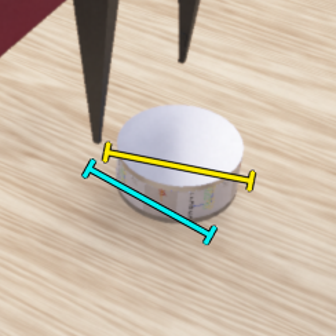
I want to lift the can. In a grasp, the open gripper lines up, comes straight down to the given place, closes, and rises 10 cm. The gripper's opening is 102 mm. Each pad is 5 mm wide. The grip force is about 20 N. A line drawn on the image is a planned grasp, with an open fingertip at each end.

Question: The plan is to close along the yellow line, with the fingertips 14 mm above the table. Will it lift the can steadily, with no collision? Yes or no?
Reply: Yes
